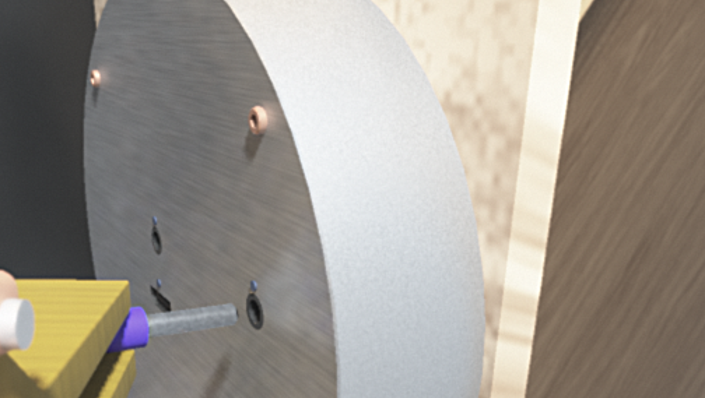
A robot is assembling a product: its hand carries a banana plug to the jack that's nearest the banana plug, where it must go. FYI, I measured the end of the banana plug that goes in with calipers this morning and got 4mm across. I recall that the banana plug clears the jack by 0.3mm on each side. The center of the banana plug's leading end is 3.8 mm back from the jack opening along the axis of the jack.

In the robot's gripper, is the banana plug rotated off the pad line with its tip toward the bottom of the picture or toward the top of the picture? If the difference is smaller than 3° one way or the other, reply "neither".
down
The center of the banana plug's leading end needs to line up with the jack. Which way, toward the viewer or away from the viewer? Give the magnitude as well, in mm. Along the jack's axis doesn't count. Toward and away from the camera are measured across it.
0.7 mm toward
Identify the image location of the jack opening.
[254, 311]
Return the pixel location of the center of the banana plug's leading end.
[234, 313]
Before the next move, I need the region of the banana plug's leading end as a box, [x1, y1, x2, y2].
[231, 306, 238, 321]
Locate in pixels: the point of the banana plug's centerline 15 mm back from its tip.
[157, 324]
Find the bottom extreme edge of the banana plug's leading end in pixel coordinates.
[235, 321]
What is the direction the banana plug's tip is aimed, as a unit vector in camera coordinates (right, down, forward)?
[0.84, -0.11, 0.53]
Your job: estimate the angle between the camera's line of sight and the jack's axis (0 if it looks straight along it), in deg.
65
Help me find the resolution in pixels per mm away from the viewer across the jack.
2.3
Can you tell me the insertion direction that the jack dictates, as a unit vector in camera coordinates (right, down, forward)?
[0.85, -0.18, 0.50]
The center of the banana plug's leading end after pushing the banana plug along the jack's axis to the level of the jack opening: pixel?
[252, 310]
